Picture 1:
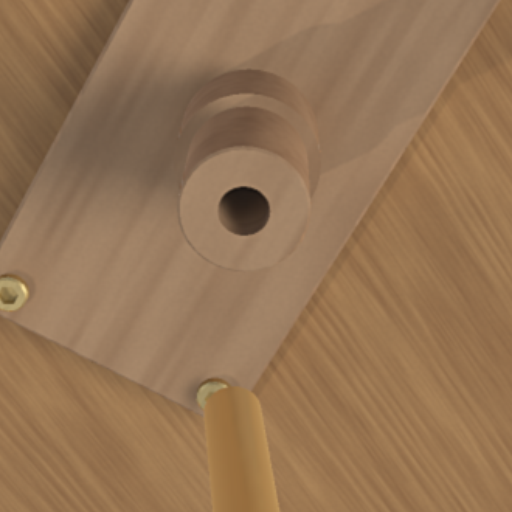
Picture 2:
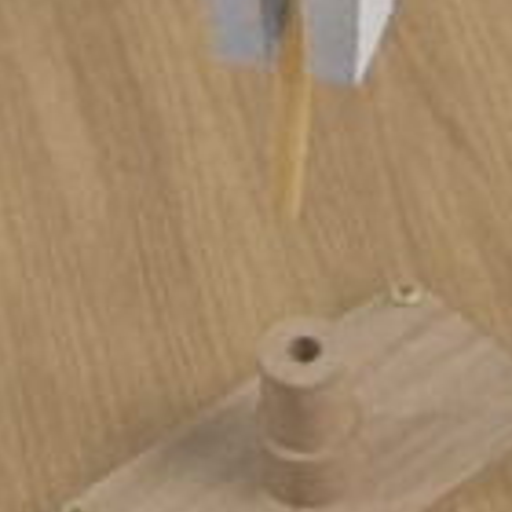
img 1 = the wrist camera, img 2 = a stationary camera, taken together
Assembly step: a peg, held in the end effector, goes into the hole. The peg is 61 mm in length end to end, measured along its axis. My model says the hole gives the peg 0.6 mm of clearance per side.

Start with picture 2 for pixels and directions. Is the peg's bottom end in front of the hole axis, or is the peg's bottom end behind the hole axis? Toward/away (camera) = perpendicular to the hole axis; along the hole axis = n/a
in front
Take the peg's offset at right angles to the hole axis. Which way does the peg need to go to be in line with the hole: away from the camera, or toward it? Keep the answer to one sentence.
It needs to go away from the camera.
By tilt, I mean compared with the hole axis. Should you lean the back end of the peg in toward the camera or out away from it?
away
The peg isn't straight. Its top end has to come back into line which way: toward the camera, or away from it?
away
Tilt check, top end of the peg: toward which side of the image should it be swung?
Left
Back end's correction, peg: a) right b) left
b
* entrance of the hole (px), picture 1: (244, 211)
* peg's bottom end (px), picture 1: (232, 411)
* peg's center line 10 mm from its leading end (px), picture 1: (239, 461)
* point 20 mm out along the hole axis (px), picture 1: (239, 267)
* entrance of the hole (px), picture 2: (304, 349)
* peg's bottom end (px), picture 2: (283, 207)
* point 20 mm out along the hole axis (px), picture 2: (300, 276)
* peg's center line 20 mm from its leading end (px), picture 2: (289, 126)
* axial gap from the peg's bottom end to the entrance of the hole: 44.0 mm
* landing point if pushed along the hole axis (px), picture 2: (292, 372)
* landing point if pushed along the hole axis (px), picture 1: (243, 254)
